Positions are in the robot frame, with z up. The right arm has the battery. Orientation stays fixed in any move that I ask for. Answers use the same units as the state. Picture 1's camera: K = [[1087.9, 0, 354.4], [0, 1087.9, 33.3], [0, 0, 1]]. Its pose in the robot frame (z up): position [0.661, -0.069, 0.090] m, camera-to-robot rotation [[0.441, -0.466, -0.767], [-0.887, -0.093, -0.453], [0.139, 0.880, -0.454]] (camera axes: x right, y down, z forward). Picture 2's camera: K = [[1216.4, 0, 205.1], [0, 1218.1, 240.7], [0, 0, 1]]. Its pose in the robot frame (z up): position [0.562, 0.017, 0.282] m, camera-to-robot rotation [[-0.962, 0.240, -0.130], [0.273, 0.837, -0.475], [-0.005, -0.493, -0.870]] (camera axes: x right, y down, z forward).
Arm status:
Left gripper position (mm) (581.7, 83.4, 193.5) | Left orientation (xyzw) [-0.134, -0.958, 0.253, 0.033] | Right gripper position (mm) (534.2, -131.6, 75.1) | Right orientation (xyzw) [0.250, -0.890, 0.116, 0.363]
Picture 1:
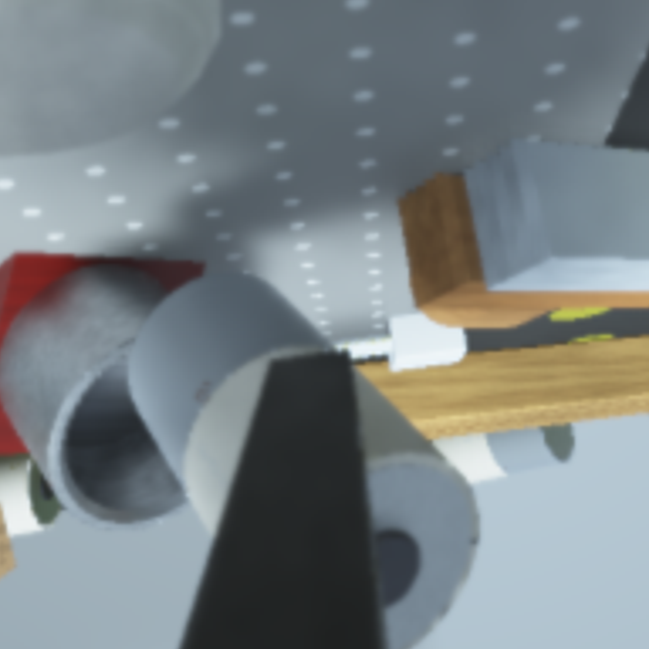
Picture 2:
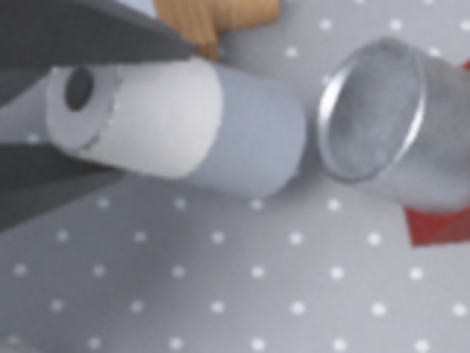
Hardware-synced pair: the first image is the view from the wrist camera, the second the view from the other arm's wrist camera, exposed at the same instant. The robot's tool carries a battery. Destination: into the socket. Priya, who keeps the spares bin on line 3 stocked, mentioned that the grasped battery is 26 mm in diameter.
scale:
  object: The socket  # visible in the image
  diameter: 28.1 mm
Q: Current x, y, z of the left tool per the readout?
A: (581.7, 83.4, 193.5)
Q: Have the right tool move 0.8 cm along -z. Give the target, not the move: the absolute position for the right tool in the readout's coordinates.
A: (534.2, -131.6, 67.1)
